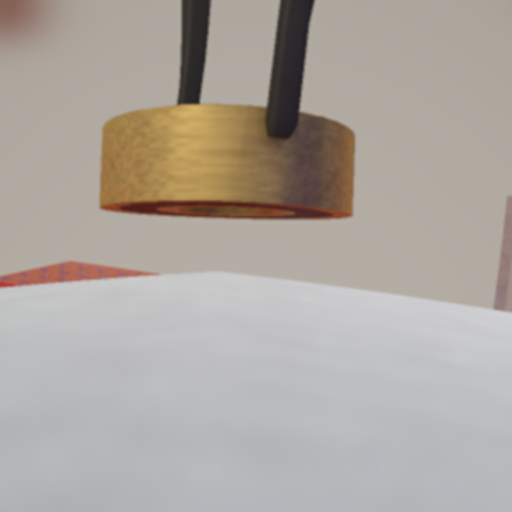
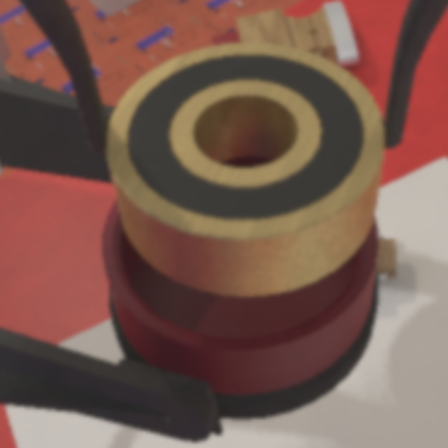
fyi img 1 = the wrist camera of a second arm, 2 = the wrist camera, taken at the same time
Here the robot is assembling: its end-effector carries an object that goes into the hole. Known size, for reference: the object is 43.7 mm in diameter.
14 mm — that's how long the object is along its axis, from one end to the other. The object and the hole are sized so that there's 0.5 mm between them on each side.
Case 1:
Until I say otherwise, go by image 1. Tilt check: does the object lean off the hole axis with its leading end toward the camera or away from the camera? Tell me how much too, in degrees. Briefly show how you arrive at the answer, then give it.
Leading end at (226, 211)
10 mm back along its center line: (228, 154)
If it were straight, that would be at (228, 154)
The difference has a component of 0.0 px away from the camera
At about 0.86 px/mm, that's 0.0 / 0.86 = 0.0 mm
Its rear end leans asin(0.0 / 10) = 0° that way
So: 0 degrees
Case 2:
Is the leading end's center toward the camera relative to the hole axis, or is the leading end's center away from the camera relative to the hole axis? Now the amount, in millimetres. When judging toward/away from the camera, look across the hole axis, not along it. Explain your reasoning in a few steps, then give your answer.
Image 1: leading end at (226, 211), hole at (217, 289)
Image 2: leading end at (248, 190), hole at (240, 232)
Let g be the gap along the axis, d the offset away from image 1's camera, and s the offset to the right in image 1
s ≈ 1.1 mm
In image 1 it looks 13.6 mm out along the axis: 1.0 g + 0.04 d = 13.6
In image 2 it looks 1.8 mm across the axis (right is positive): 0.91 d - 0.41 s = 1.8
Solving: g = 13.5 mm, d = 2.5 mm
So: away, 2.5 mm
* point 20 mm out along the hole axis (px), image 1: (221, 172)
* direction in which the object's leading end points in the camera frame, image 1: [-0.04, 0.98, 0.19]
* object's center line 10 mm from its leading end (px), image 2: (246, 149)
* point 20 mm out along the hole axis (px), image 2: (235, 156)
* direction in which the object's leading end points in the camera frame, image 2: [0.01, 0.61, 0.79]
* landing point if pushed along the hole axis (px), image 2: (250, 239)
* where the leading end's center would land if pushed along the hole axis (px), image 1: (223, 288)
